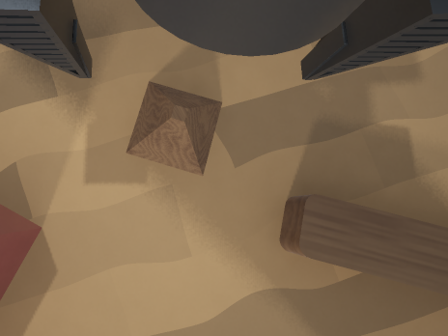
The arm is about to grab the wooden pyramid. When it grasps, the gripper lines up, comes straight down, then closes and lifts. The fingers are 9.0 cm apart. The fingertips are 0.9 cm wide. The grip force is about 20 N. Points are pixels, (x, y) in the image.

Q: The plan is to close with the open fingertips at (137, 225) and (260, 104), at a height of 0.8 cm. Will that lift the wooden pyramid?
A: No.
